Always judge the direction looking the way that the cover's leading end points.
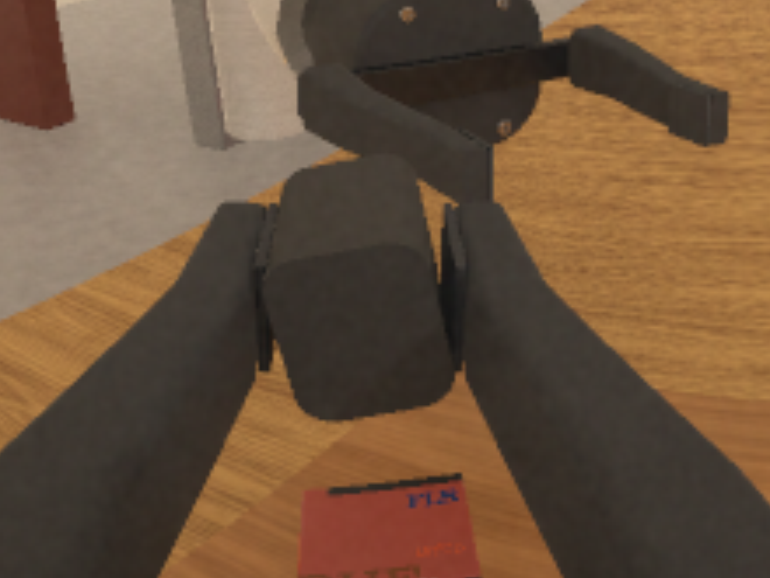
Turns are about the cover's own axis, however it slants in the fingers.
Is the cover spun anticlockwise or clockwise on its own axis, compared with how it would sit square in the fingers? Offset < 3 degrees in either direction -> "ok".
Anticlockwise
